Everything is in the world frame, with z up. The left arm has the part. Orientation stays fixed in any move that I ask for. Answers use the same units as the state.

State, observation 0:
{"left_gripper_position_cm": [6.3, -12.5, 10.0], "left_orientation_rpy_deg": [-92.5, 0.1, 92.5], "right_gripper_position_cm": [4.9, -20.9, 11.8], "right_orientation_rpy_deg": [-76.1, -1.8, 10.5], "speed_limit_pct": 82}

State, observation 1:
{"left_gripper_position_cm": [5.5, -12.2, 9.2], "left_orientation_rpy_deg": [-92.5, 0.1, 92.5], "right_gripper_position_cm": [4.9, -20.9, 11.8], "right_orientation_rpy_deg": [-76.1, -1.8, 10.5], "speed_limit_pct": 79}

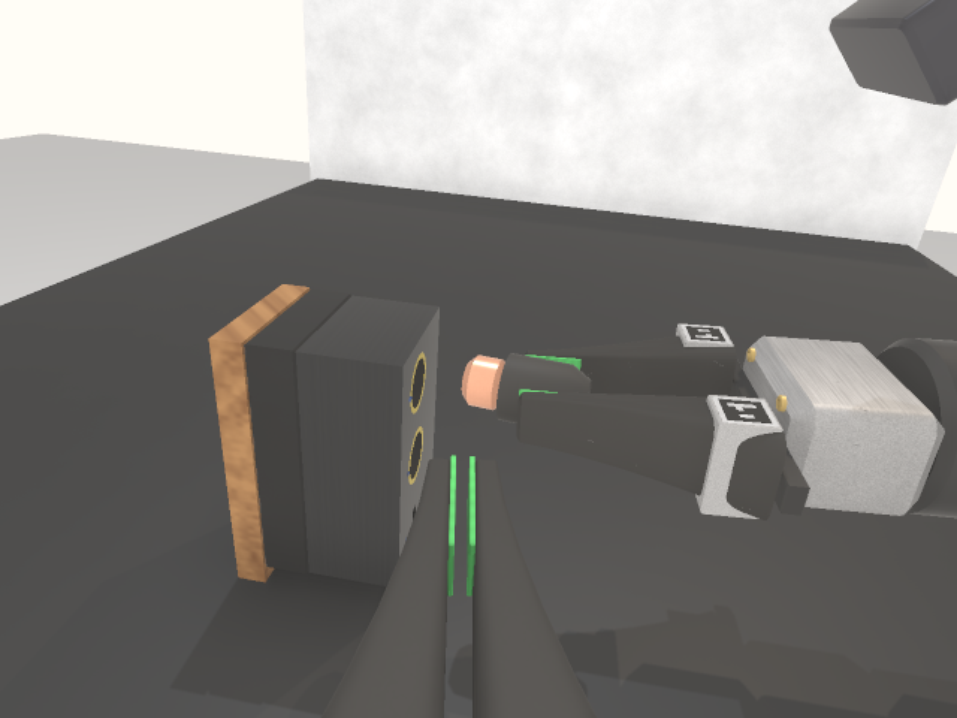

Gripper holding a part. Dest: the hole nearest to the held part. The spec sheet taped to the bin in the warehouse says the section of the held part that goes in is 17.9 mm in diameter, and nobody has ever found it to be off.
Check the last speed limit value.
79%
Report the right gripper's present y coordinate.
-20.9
